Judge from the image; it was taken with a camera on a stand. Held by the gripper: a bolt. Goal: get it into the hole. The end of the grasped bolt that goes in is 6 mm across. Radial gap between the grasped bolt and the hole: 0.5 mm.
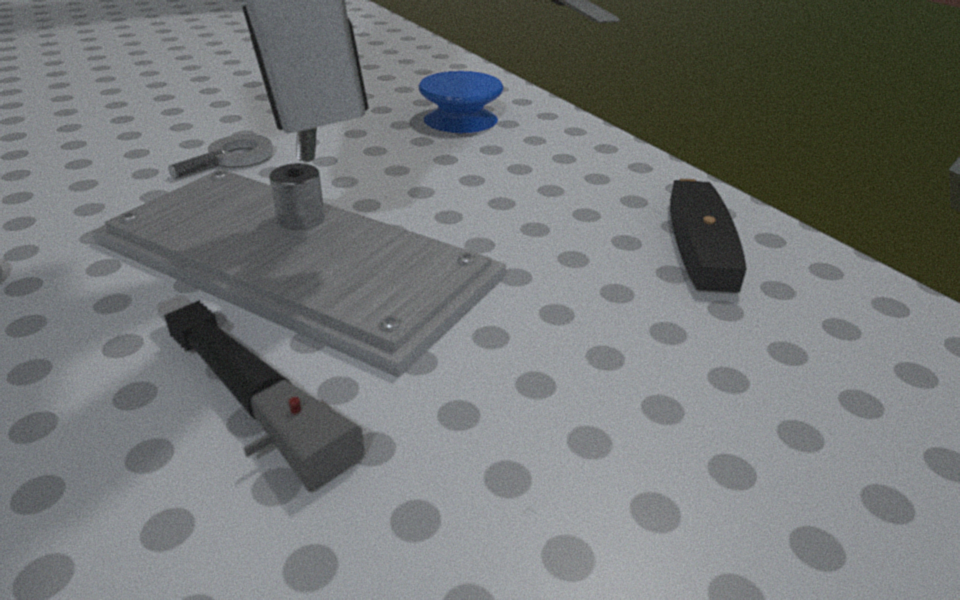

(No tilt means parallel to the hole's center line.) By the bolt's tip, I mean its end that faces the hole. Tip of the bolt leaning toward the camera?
No
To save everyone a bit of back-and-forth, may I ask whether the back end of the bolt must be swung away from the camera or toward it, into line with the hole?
Away
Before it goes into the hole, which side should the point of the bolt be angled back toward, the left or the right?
It should be angled back toward the right.
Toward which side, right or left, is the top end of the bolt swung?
right
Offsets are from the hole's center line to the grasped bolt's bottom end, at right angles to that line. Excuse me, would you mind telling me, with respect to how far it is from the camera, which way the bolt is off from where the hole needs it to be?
Too near the camera
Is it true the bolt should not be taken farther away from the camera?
No
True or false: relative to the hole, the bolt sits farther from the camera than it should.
False
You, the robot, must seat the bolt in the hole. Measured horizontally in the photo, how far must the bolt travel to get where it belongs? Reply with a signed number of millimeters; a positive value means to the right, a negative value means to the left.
-4.1 mm
